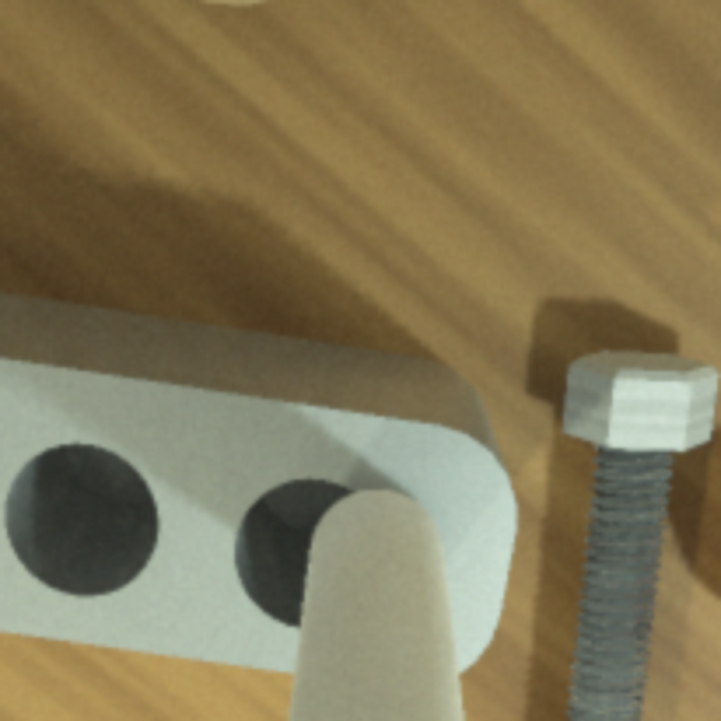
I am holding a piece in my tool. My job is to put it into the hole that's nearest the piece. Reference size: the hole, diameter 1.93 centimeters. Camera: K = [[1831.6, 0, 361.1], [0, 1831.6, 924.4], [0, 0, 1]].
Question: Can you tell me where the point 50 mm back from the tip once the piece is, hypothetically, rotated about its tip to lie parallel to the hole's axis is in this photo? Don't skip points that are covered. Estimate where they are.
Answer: (380, 679)
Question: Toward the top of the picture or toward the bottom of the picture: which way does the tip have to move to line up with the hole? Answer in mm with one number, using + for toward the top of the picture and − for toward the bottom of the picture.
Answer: -0.5
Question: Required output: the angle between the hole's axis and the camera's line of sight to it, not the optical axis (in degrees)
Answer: 15°
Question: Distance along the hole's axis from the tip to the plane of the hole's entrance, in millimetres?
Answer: Hard to tell when looking along the axis: probably 0 to 5 mm. A look from the side would help.
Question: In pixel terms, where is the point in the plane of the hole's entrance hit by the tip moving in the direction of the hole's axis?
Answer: (376, 550)
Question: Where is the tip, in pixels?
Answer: (376, 553)
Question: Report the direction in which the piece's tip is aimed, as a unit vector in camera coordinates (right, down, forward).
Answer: [0.01, -0.44, 0.90]
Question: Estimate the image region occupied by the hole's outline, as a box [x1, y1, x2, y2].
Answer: [234, 478, 386, 629]
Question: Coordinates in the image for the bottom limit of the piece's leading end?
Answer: (376, 611)
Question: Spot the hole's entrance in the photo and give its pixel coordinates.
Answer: (310, 555)
